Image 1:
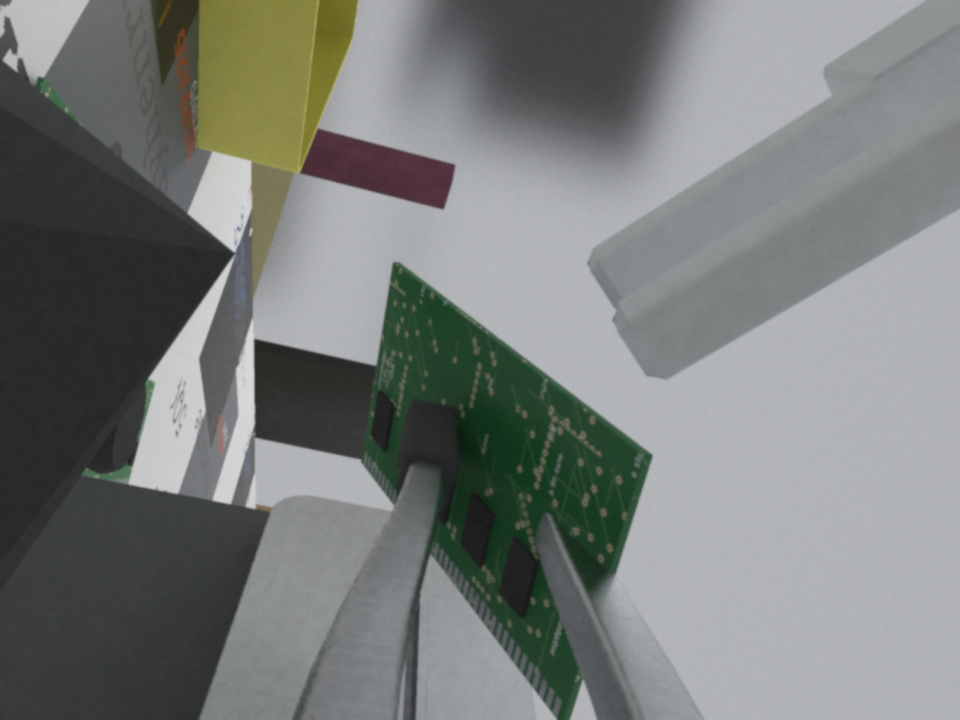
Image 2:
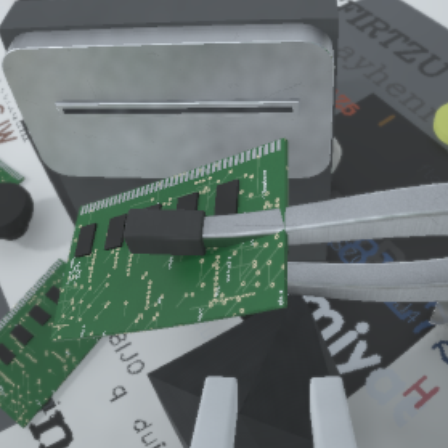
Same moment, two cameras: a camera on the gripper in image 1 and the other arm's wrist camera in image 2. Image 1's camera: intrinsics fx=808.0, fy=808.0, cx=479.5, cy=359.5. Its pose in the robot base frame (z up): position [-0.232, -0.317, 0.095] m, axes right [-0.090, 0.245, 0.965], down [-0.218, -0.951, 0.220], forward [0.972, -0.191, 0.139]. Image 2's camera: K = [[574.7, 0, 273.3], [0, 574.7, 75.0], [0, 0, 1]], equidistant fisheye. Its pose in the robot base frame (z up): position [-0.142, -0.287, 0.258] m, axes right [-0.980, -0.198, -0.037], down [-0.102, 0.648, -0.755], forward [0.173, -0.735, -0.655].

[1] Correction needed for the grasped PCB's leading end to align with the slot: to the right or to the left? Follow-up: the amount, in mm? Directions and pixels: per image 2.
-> left, 3.6 mm
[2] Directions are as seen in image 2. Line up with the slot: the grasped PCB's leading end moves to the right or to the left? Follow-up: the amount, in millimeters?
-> left, 3.6 mm
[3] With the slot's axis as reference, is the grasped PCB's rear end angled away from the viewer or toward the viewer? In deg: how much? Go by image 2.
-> away, 3.7 degrees
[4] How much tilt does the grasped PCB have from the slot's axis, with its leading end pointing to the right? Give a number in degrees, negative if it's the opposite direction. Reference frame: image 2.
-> -1.1
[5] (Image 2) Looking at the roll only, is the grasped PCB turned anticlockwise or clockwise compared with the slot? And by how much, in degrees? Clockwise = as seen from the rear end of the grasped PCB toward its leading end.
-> anticlockwise, 28.2 degrees
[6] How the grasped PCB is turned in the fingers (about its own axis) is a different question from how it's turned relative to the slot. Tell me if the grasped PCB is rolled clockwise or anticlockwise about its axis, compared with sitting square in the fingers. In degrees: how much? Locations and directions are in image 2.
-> anticlockwise, 28.2 degrees
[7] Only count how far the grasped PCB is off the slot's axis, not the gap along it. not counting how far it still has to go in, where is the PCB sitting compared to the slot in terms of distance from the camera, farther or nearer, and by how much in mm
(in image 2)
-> nearer, 1.1 mm
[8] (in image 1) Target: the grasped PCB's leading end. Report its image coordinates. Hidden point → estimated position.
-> [445, 568]
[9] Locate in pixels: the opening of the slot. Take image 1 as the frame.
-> [411, 668]
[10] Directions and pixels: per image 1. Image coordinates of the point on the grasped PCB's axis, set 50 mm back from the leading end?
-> [495, 337]
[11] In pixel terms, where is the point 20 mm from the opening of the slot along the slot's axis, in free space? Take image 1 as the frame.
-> [433, 595]
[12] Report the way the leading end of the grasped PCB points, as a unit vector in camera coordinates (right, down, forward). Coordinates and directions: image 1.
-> [-0.19, 0.91, 0.37]
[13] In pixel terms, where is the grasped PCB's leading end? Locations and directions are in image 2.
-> [171, 177]
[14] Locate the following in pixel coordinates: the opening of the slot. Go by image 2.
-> [173, 110]
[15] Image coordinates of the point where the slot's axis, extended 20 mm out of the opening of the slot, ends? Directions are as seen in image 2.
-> [164, 154]
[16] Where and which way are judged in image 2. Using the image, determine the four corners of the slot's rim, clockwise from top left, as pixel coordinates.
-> [64, 108], [290, 106], [290, 112], [66, 113]
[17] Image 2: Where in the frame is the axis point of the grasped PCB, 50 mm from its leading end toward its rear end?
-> [150, 329]
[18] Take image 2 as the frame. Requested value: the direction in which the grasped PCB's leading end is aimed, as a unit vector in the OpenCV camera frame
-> [0.01, -0.71, 0.71]
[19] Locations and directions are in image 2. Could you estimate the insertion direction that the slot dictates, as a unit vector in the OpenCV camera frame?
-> [0.02, -0.66, 0.75]
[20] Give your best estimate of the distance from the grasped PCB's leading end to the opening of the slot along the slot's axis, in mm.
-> 29.9 mm
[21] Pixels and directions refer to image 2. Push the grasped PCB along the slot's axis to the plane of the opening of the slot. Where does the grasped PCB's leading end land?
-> [183, 110]
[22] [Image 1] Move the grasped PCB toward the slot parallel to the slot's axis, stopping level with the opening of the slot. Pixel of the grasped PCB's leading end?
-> [411, 681]
